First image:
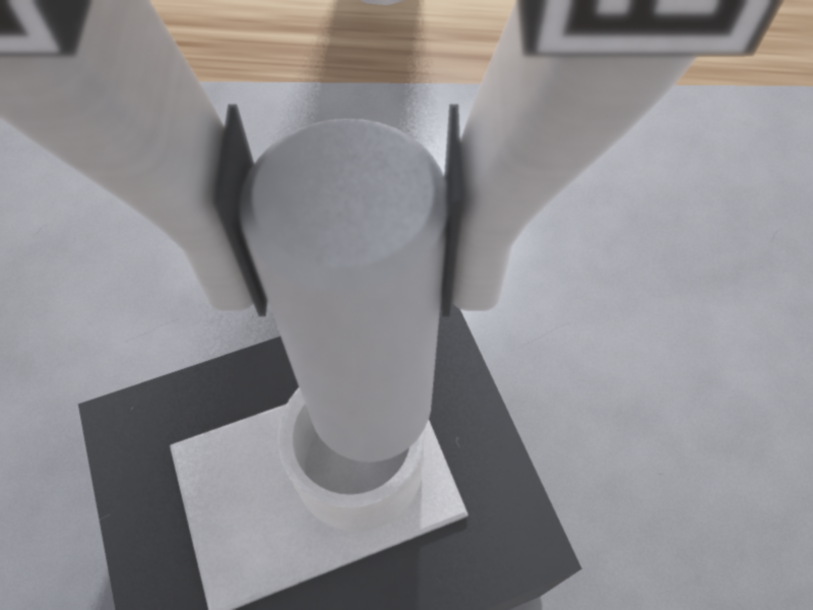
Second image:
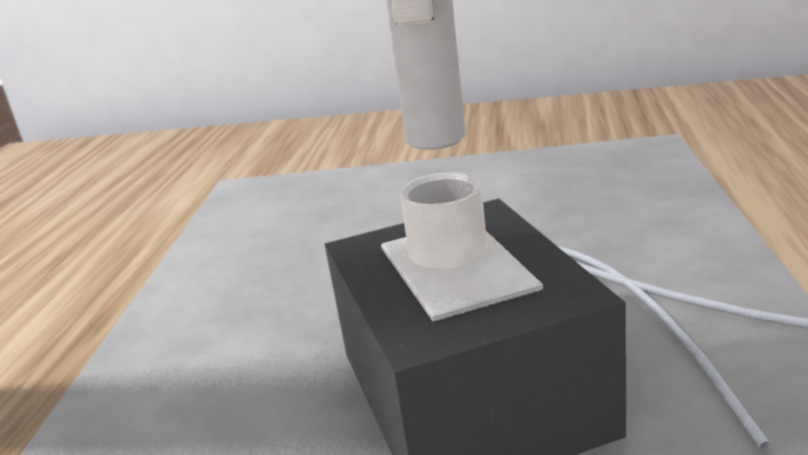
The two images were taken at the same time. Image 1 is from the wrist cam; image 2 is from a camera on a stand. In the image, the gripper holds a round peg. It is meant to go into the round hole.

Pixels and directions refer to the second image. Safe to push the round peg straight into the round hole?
Not yet. Shift the round peg 5.6 mm toward the viewer. Then guide it straight in.
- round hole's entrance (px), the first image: (351, 432)
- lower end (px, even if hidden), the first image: (370, 405)
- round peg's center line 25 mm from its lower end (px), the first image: (365, 360)
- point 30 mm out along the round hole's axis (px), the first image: (341, 388)
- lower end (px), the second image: (435, 140)
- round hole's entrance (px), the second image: (440, 188)
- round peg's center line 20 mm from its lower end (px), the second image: (430, 96)
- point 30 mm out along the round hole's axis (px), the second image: (432, 123)
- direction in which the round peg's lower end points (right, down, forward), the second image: [0.13, 0.89, 0.43]
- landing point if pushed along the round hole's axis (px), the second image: (440, 183)
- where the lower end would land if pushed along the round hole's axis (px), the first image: (374, 433)
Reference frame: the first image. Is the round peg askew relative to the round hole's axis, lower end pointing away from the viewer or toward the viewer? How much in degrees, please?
0.1 deg away
